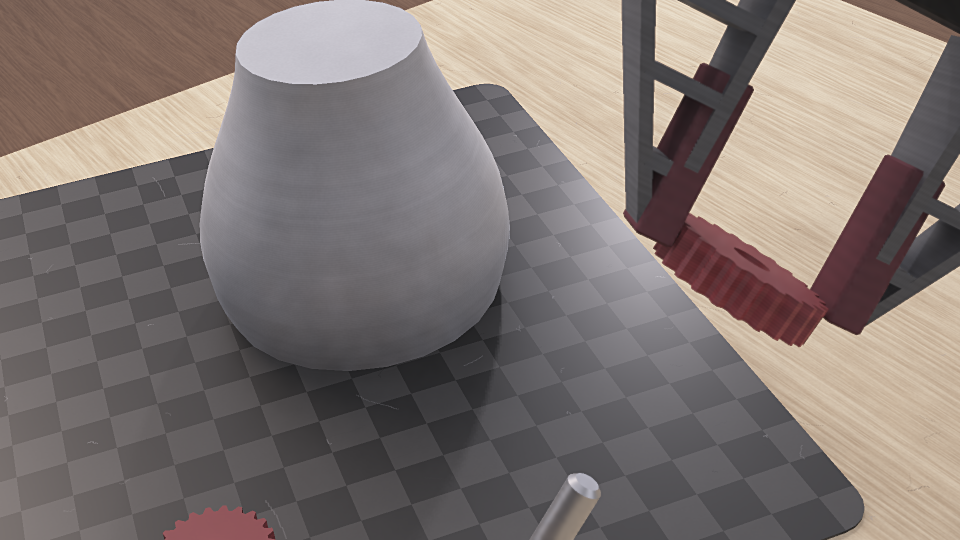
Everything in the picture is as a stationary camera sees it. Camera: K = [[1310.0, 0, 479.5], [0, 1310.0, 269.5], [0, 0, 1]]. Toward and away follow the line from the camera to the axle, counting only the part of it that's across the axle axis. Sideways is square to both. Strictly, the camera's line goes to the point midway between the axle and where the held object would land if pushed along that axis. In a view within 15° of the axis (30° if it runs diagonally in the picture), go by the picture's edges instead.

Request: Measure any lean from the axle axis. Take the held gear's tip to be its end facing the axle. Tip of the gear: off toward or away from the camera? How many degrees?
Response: Toward, 7°

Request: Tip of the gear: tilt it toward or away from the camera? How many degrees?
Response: Away, 7°

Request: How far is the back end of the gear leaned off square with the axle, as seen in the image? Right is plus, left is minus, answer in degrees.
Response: 2°

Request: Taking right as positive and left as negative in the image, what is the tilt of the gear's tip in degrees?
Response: -2°

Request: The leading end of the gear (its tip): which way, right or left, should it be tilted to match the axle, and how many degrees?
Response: Right, 2°

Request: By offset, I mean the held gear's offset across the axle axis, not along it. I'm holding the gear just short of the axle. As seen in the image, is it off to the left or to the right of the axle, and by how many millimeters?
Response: To the right, 3.7 mm

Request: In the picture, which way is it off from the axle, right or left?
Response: right
